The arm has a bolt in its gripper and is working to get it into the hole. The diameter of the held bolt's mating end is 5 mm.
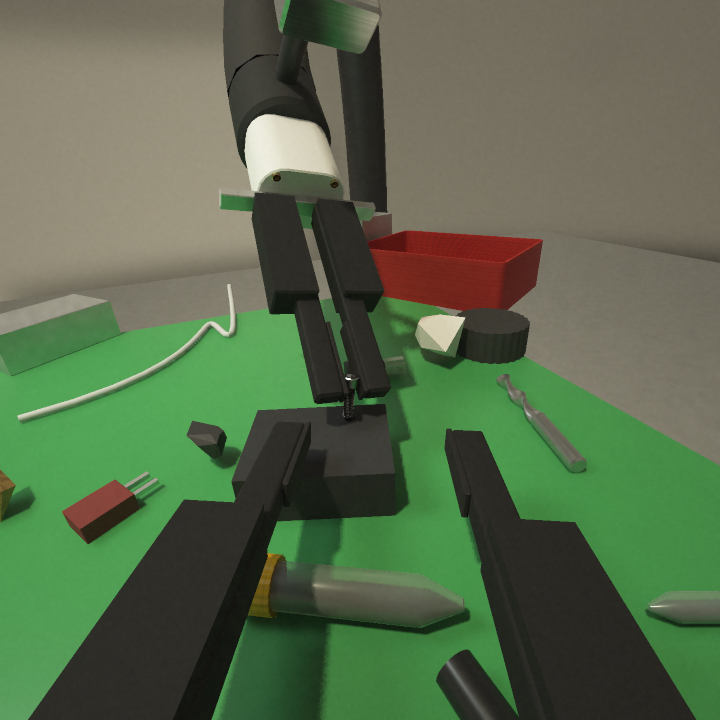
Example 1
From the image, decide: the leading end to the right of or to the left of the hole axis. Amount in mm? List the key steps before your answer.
Leading end at [347, 415], hole at [349, 418]
Gap along the axis ≈ 2.0 mm
Pushed straight in, it lands at [347, 419]
Its miss has a component of 1.9 px to the left
Scale that way ≈ 2.07 px/mm
Offset = 1.9 / 2.07 = 0.9 mm
So: 0.9 mm left

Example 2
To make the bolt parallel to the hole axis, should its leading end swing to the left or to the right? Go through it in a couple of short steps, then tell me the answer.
Leading end at [347, 415]
20 mm back along its center line: [351, 378]
If it were straight, that would be at [344, 379]
The difference has a component of 6.4 px to the right
At about 2.17 px/mm, that's 6.4 / 2.17 = 2.9 mm
Its upper end leans asin(2.9 / 20) = 8° that way, so its leading end points to the left
So: right

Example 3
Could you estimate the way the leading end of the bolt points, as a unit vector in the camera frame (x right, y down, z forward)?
[-0.09, 0.92, 0.37]

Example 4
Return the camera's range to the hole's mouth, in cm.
19.6 cm

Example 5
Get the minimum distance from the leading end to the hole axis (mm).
1.0
